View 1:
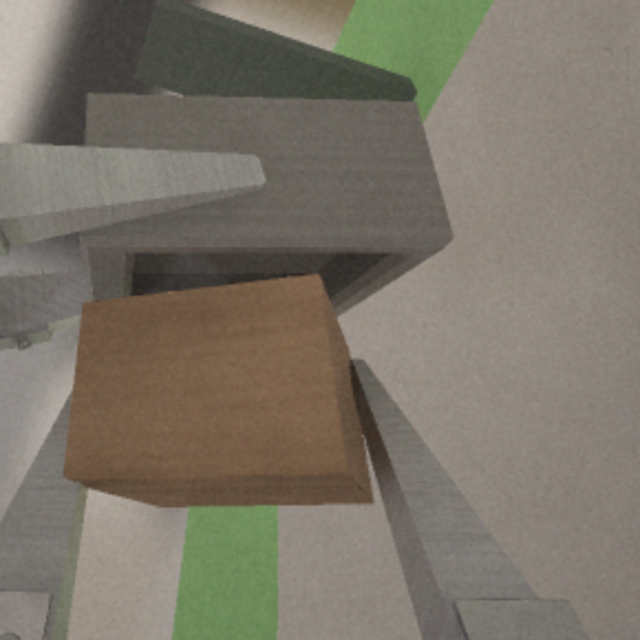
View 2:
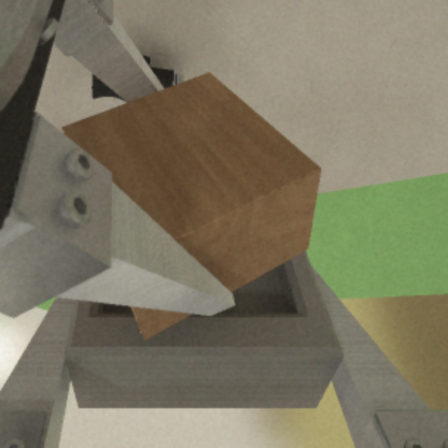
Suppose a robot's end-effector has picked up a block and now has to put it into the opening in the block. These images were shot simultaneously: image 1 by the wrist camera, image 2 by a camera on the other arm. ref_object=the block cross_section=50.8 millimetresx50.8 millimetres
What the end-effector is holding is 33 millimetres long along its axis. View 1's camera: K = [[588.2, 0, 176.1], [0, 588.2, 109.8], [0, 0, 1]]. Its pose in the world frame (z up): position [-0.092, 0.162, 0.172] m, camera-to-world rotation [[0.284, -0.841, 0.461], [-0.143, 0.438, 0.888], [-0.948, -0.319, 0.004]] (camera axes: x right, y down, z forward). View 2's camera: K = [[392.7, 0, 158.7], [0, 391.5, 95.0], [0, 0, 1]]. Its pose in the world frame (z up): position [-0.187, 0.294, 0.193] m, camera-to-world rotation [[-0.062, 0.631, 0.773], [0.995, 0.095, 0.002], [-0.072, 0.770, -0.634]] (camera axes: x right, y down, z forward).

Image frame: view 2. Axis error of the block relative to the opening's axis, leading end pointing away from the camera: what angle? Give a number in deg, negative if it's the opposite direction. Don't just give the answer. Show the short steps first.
If it were straight, the block would be seen about 39° from end-on
It's seen about 36° from end-on
Its tail end leans 39 - 36 = 3° closer to the camera, so its leading end points farther from the camera
Answer: 3
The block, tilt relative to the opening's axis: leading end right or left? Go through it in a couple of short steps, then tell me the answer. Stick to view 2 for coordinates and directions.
Leading end at (186, 221)
30 mm back along its center line: (177, 153)
If it were straight, that would be at (191, 148)
The difference has a component of 13.5 px left
At about 3.7 px/mm, that's 13.5 / 3.7 = 3.6 mm
Its tail end leans asin(3.6 / 30) = 7° that way, so its leading end points right
Answer: right
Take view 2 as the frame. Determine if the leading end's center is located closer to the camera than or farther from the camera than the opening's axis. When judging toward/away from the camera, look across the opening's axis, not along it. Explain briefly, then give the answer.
View 2: leading end at (186, 221), opening at (191, 226)
View 1: leading end at (227, 327), opening at (245, 289)
Let g be the gap along the axis, d the offset away from view 2's camera, and s the offset to the right in view 2
s ≈ -1.6 mm
In view 2 it looks 1.3 mm out along the axis: 0.63 g + 0.78 d + 0.01 s = 1.3
In view 1 it looks 8.3 mm out along the axis: 0.97 g + 0.08 d + 0.22 s = 8.3
Solving: g = 9.4 mm, d = -5.9 mm
Answer: closer
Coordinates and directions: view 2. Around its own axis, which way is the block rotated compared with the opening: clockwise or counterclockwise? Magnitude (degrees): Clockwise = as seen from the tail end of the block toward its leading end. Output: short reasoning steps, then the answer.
Across its leading end, its midline runs from (111, 258) to (254, 189)
Matched to the opening, that would run from (107, 228) to (268, 214)
So it's rolled about 25° counterclockwise
Answer: 25 degrees counterclockwise
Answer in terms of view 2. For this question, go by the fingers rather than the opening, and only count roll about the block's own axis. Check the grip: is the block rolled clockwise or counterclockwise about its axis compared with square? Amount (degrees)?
20 degrees counterclockwise
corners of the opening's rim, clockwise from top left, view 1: (135, 255), (402, 255), (321, 313), (129, 314)
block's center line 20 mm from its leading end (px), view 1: (231, 421)
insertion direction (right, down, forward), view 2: [0.00, 0.84, 0.54]
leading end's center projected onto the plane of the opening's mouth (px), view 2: (185, 240)
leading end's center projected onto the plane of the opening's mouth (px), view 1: (224, 287)
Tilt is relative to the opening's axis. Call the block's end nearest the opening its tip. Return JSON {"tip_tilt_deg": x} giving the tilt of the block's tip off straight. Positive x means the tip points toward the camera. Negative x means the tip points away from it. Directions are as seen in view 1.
{"tip_tilt_deg": -8}
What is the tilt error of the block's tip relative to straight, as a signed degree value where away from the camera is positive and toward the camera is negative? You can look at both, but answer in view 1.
+8°
